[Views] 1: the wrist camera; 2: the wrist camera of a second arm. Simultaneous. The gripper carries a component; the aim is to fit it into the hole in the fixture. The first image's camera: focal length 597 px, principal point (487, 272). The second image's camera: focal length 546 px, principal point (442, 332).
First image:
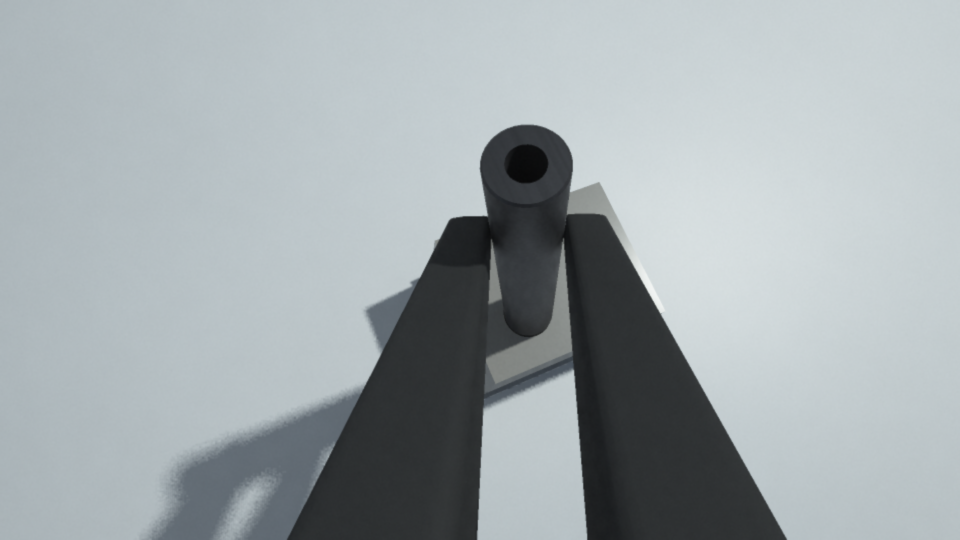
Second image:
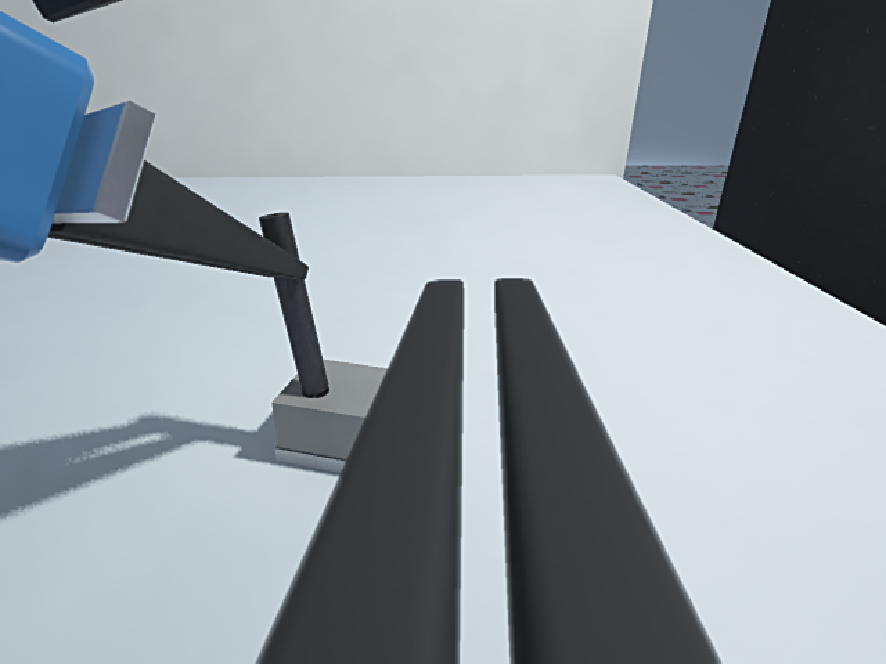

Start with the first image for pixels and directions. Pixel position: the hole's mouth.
(527, 313)
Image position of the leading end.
(528, 312)
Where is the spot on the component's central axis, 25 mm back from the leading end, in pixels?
(527, 278)
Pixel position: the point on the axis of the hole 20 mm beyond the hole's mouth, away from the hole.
(546, 289)
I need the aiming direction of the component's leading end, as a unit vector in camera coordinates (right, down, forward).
[0.07, 0.31, 0.95]
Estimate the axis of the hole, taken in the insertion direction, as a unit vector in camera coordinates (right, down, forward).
[-0.13, 0.30, 0.95]
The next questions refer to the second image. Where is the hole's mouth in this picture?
(315, 390)
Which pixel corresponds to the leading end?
(315, 388)
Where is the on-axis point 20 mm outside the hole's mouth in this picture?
(310, 347)
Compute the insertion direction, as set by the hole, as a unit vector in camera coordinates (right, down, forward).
[-0.02, 0.88, 0.47]
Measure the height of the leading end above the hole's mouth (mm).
1
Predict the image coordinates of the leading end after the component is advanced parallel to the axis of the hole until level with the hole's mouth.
(315, 390)
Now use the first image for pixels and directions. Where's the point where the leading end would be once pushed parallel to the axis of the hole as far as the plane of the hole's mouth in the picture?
(527, 313)
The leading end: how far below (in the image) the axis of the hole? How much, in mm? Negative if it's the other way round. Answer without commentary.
0
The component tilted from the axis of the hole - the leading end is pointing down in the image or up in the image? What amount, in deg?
1° down
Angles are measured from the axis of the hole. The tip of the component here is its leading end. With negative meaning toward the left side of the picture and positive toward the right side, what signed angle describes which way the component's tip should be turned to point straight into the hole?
-11°
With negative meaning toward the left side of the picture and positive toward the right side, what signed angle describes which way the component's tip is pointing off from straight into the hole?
+11°
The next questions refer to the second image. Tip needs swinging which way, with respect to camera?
Away from the camera.
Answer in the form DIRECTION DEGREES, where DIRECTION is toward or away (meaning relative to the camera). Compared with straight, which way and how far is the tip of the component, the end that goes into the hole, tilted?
toward 9
